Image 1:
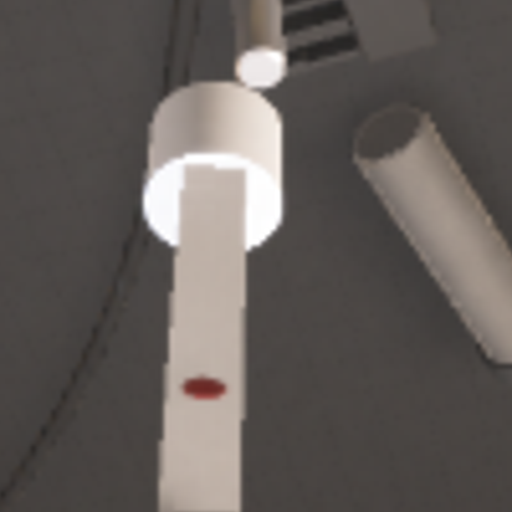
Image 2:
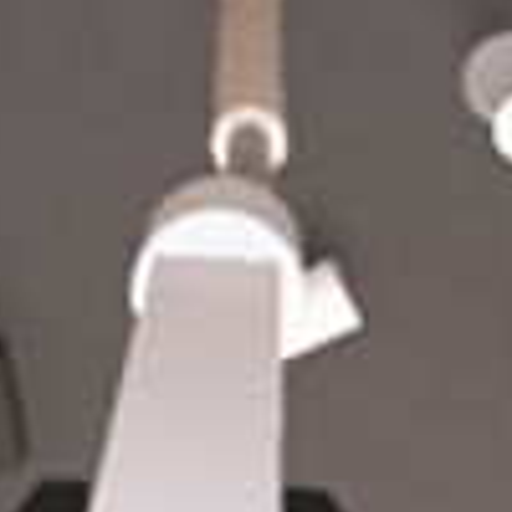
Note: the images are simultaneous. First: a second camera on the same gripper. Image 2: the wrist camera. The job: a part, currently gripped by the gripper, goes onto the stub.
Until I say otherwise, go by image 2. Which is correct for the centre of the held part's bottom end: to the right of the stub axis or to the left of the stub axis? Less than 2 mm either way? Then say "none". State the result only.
Left
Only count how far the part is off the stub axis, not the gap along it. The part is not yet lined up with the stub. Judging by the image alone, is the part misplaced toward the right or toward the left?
Toward the left
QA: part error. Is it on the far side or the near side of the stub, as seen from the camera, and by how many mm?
Near side, 6 mm
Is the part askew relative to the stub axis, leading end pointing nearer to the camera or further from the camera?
Further
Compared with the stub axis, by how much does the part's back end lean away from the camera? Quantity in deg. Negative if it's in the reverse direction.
-2
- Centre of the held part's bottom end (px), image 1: (216, 131)
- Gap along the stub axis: 9 mm
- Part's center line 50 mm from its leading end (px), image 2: (200, 422)
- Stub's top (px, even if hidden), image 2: (247, 276)
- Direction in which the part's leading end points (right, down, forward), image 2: [0.04, -0.42, 0.90]
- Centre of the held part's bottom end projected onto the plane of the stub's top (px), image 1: (216, 87)
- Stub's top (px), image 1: (260, 71)
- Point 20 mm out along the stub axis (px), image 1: (265, 167)
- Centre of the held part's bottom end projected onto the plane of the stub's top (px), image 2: (223, 226)
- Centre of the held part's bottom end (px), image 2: (222, 253)
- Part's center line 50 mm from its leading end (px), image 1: (201, 435)
